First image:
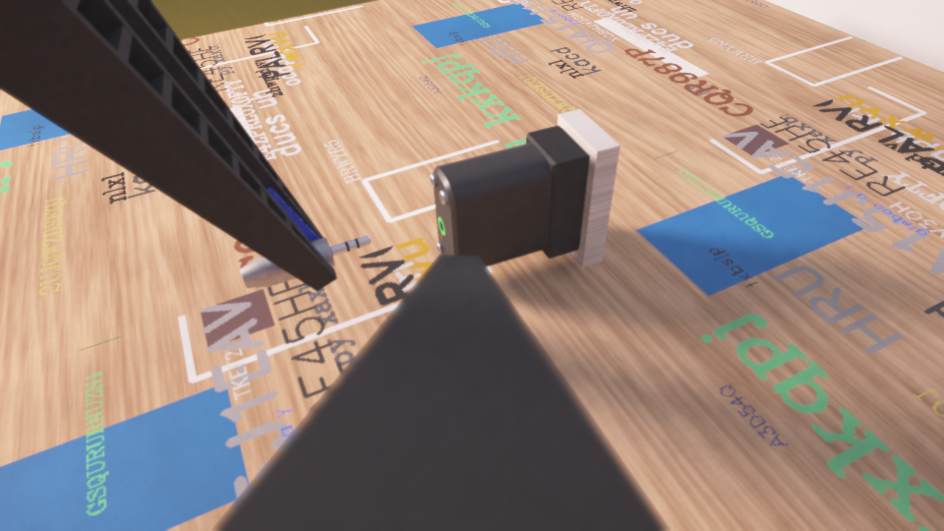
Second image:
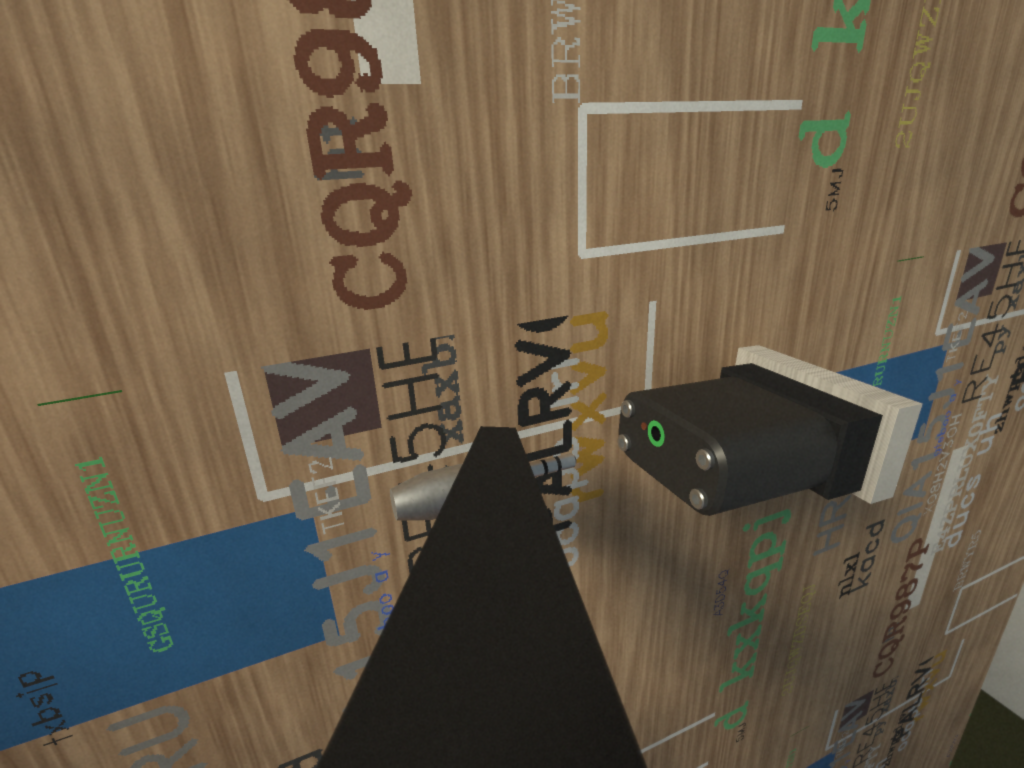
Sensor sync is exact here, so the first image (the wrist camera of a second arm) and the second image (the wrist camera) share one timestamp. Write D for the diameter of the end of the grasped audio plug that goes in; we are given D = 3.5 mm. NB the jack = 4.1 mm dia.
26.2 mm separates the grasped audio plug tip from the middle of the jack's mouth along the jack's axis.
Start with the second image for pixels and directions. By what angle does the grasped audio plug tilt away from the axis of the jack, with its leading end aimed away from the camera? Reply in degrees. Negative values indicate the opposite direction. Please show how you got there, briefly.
If it were straight, the grasped audio plug would be seen about 63° from end-on
It's seen about 64° from end-on
Its tail end leans 64 - 63 = 1° away from the camera, so its leading end points towards the camera
So: -1
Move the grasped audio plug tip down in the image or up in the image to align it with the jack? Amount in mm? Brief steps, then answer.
Leading end at (573, 459), jack at (655, 433)
Gap along the axis ≈ 26.2 mm
Pushed straight in, it lands at (663, 441)
Its miss has a component of 9.4 px down in the image
Scale that way ≈ 3.93 px/mm
Offset = 9.4 / 3.93 = 2.4 mm
So: Up, 2.4 mm
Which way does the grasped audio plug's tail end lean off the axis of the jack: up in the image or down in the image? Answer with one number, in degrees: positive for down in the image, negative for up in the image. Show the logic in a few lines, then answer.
Leading end at (573, 459)
30 mm back along its center line: (452, 489)
If it were straight, that would be at (452, 483)
The difference has a component of 5.9 px down in the image
At about 4.68 px/mm, that's 5.9 / 4.68 = 1.3 mm
Its tail end leans asin(1.3 / 30) = 2° that way, so its leading end points up in the image
So: 2
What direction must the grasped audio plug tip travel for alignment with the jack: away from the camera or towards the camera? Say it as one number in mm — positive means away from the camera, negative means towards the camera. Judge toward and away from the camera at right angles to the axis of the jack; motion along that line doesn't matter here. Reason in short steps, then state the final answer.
The second image: leading end at (573, 459), jack at (655, 433)
The first image: leading end at (370, 239), jack at (441, 226)
Let g be the gap along the axis, d the offset away from the second image's camera, and s the offset downward in the second image
s ≈ 2.4 mm
In the second image it looks 19.8 mm out along the axis: 0.81 g + 0.58 d - 0.01 s = 19.8
In the first image it looks -2.2 mm across the axis (down is positive): 0.99 d + 0.15 s = -2.2
Solving: g = 26.3 mm, d = -2.6 mm
So: 2.6
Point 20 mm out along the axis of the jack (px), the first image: (388, 241)
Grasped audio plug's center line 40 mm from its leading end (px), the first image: (252, 275)
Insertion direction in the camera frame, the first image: [0.93, -0.28, 0.25]
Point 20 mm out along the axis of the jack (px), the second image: (589, 446)
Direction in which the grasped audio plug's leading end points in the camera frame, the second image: [0.92, -0.17, 0.36]
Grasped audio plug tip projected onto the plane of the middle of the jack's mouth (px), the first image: (441, 219)
